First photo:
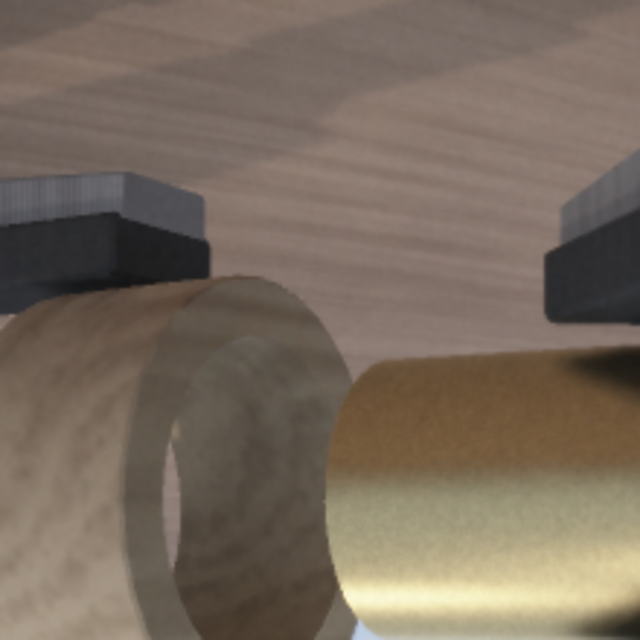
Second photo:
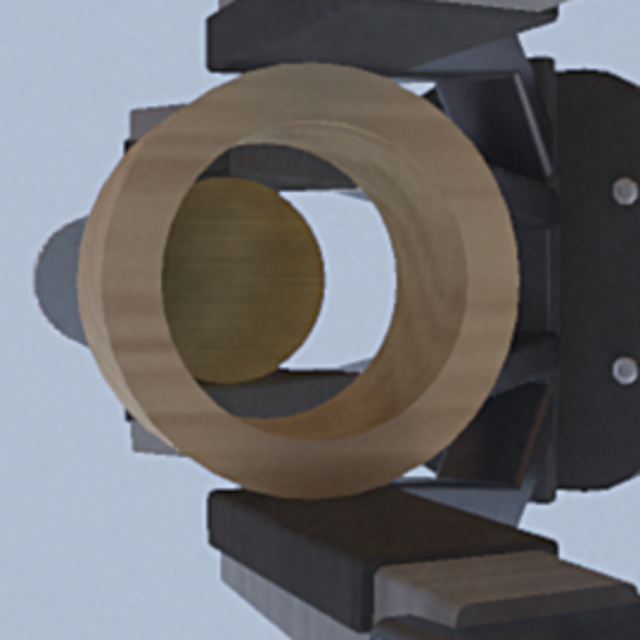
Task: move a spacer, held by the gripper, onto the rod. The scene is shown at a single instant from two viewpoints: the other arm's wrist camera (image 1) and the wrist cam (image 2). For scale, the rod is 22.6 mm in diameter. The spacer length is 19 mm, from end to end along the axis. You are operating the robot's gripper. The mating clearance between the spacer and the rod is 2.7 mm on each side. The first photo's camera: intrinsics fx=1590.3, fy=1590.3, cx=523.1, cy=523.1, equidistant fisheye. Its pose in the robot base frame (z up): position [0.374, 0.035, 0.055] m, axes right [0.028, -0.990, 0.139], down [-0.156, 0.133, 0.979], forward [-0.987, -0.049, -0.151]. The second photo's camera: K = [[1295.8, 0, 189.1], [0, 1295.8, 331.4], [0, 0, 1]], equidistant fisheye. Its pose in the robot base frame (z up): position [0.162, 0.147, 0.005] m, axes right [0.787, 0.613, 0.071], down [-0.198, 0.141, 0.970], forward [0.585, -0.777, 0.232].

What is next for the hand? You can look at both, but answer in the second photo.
It's lined up and straight, so guide it straight on.

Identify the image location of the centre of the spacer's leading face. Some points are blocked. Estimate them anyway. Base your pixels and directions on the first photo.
(263, 504)

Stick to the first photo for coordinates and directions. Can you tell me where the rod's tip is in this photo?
(399, 500)

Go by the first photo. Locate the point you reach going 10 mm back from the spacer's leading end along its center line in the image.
(167, 506)

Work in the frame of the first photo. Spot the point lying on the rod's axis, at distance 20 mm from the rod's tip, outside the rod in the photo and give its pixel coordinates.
(197, 504)

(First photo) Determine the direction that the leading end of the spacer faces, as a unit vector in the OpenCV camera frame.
[0.91, -0.01, -0.41]

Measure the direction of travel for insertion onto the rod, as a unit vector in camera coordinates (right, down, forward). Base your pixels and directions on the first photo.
[0.91, -0.01, -0.41]

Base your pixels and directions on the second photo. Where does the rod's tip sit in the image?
(227, 280)

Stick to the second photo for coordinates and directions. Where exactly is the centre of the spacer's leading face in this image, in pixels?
(265, 280)

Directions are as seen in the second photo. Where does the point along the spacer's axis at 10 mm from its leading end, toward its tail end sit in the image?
(292, 280)

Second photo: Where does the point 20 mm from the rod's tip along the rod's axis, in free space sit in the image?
(272, 279)

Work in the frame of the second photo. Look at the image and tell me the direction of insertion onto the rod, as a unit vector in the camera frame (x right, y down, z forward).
[-0.18, -0.04, 0.98]

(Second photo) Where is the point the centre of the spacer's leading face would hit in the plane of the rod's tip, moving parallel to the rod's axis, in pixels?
(238, 281)

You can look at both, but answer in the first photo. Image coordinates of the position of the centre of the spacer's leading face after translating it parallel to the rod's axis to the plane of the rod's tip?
(391, 502)

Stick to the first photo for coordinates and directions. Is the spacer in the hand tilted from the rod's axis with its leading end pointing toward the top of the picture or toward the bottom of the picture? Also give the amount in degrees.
0 degrees

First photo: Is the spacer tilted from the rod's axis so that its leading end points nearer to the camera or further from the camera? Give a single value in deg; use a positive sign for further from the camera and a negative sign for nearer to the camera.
1
